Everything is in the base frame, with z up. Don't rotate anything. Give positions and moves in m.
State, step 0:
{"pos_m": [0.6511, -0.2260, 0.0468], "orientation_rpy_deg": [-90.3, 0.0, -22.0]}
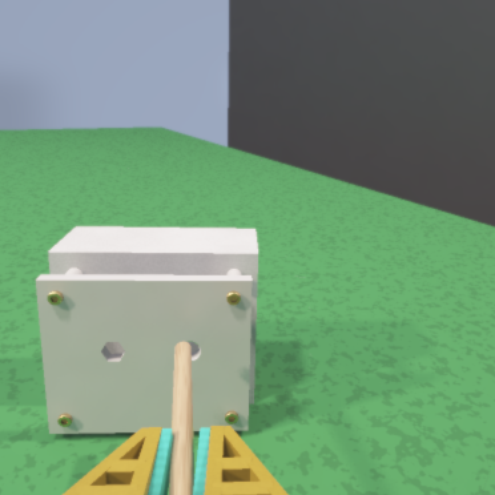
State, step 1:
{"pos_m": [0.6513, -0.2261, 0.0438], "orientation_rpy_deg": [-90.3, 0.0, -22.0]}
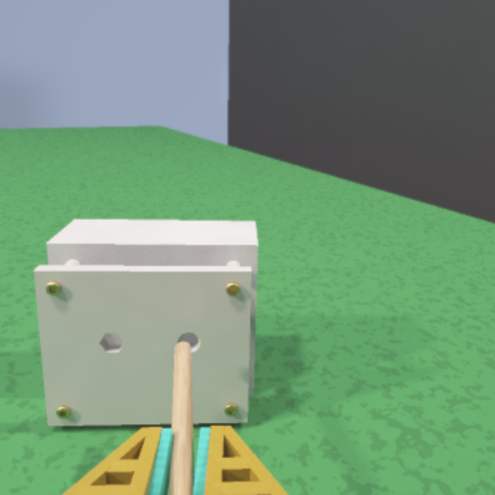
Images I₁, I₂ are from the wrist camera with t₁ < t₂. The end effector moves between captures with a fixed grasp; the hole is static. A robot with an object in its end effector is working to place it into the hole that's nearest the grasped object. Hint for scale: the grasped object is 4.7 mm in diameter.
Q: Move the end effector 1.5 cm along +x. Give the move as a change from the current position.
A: [0.0150, 0.0000, 0.0000]
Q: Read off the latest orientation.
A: [-90.3, 0.0, -22.0]
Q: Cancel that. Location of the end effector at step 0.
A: [0.6511, -0.2260, 0.0468]
